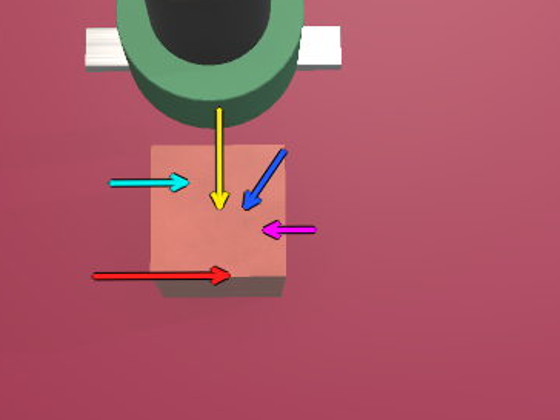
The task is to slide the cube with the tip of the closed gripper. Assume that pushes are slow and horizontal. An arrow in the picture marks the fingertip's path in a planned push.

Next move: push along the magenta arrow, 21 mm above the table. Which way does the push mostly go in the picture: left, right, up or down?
left

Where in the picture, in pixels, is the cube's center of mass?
(220, 226)

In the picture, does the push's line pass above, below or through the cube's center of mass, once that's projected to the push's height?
Through it

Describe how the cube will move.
It slides along with almost no turn.
